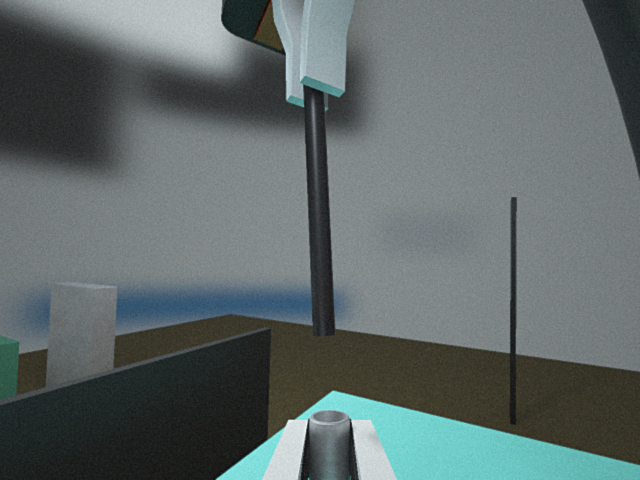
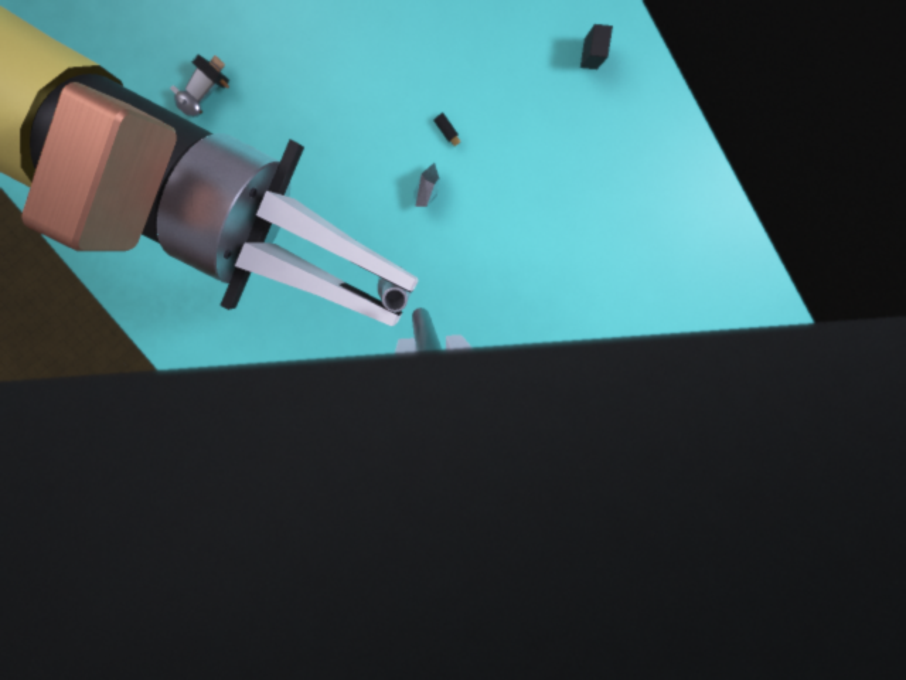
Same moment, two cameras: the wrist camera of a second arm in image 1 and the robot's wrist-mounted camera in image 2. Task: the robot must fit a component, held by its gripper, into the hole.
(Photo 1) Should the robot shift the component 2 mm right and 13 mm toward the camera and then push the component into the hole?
Not yet. Swing the component's rear end 2.7° right and 2.6° away from the camera, pivoting on its tip. Then make that move, and slide it straight in.
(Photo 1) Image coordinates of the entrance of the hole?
[329, 416]
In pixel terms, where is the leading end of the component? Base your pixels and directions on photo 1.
[324, 334]
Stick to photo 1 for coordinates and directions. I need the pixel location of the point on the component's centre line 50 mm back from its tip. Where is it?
[318, 208]
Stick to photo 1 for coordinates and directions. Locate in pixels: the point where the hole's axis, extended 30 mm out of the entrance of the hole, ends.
[329, 324]
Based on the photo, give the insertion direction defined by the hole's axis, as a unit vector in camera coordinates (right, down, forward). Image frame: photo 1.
[0.00, 0.99, -0.16]
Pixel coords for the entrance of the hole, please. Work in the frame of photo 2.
[394, 299]
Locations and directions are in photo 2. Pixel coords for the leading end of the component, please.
[420, 316]
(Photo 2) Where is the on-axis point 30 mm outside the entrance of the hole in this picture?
[395, 311]
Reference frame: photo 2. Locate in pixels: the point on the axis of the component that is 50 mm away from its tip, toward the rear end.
[425, 335]
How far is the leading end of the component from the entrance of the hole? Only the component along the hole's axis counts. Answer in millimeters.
25 mm
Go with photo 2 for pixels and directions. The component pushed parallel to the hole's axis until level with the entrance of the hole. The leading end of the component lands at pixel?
[418, 306]
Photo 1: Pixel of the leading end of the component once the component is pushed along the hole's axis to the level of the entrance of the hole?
[324, 404]
